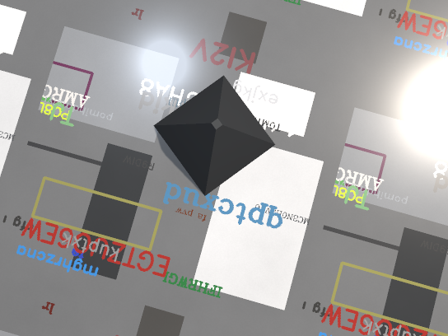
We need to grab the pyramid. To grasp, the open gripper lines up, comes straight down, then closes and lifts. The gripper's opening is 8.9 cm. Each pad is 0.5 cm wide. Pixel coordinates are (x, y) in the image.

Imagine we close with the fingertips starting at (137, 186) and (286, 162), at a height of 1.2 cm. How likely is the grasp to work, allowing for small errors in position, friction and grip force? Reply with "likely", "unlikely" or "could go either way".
unlikely
